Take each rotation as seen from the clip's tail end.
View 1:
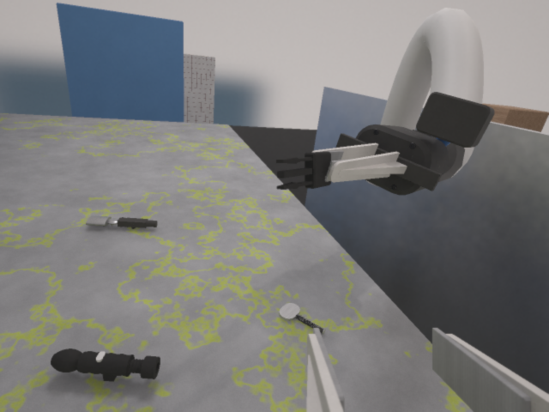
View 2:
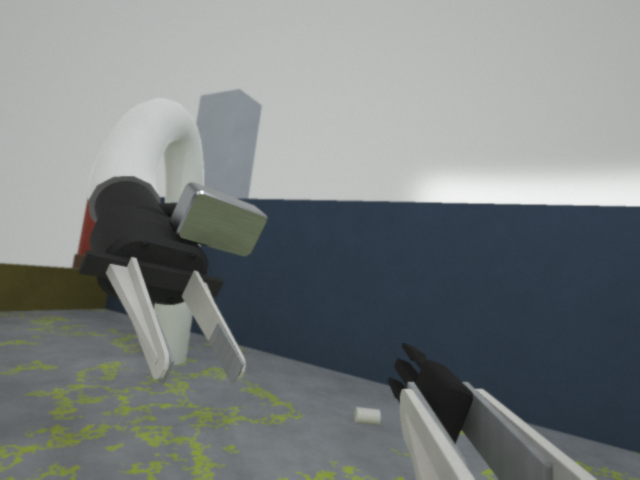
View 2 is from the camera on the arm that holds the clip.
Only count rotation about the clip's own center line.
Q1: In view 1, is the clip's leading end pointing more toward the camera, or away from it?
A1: Toward

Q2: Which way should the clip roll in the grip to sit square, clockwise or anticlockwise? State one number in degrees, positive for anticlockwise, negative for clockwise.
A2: 22
